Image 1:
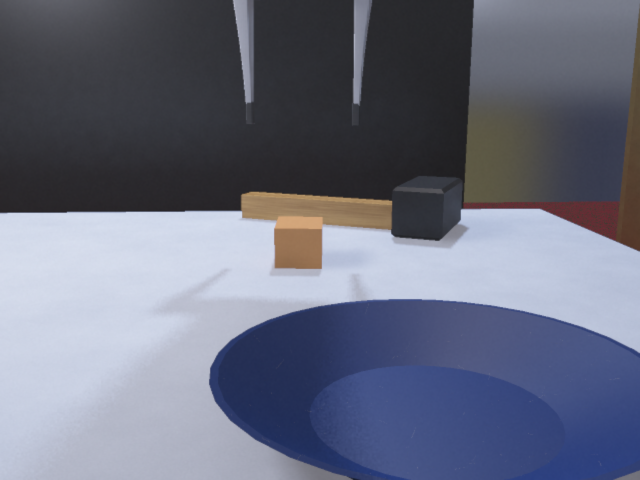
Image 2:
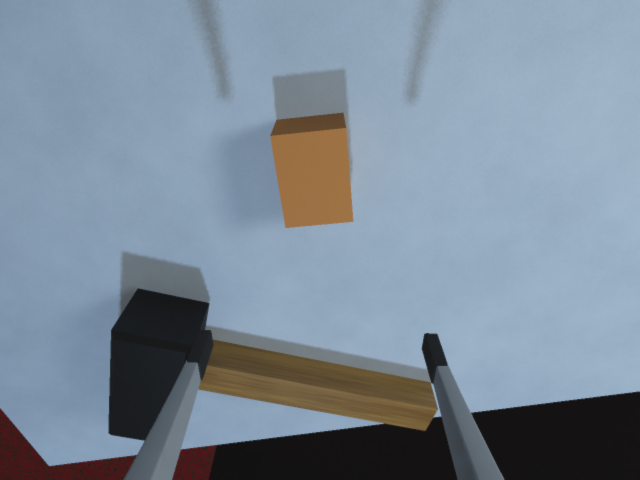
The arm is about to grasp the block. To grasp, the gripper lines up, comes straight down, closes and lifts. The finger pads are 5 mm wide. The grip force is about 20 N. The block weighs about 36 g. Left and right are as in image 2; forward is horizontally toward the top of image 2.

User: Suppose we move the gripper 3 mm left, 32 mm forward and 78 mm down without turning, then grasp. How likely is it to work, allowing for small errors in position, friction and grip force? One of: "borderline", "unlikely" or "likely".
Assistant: likely

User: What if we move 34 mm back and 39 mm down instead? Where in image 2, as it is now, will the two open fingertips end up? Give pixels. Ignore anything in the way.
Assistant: (240, 334) and (396, 337)

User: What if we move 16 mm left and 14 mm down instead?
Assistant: (178, 311) and (371, 314)

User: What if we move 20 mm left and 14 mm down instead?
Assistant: (167, 310) and (361, 313)

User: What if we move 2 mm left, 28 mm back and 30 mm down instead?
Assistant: (230, 338) and (396, 341)
